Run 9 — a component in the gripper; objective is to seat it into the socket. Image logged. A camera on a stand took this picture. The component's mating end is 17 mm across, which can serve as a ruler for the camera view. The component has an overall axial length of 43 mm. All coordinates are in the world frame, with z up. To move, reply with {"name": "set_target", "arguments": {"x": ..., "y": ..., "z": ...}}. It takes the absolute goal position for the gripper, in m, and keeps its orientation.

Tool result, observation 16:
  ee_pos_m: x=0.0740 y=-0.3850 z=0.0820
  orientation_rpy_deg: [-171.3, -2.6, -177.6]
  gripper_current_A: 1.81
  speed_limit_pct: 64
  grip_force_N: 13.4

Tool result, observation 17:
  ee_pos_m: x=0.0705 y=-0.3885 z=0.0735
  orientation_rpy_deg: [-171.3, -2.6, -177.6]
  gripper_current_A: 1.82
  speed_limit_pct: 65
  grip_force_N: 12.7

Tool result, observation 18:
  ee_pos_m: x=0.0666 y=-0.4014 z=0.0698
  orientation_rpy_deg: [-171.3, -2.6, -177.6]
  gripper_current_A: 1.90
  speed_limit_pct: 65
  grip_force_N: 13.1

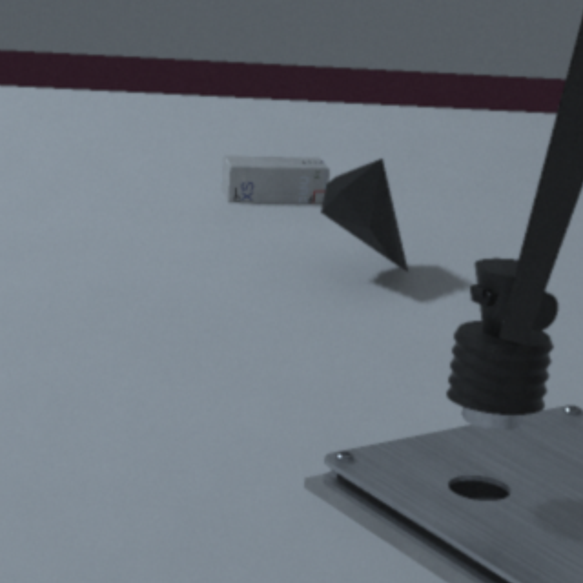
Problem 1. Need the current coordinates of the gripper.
x=0.0666 y=-0.4014 z=0.0698

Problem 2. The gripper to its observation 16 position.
{"name": "set_target", "arguments": {"x": 0.0740, "y": -0.3850, "z": 0.0820}}
